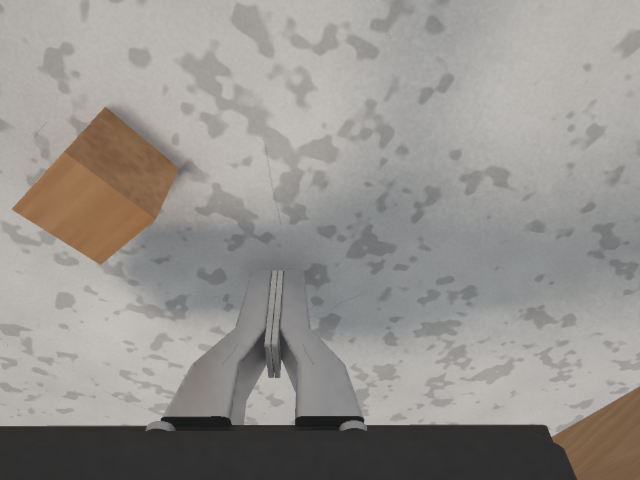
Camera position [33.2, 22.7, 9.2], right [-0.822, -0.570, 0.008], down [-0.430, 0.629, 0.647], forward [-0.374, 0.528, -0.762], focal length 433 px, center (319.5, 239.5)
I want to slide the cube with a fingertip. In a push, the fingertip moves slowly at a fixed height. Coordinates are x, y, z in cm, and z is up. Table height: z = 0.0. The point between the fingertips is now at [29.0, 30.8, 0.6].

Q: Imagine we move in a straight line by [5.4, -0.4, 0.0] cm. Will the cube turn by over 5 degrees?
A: Yes.

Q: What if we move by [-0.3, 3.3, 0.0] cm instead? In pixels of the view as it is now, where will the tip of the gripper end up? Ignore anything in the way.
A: [235, 349]

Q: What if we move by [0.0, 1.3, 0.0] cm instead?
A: [257, 311]

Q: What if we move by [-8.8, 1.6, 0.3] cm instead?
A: [457, 409]

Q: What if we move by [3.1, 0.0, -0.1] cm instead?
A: [178, 238]

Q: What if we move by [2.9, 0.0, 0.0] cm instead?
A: [181, 243]

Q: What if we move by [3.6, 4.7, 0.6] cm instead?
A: [94, 345]
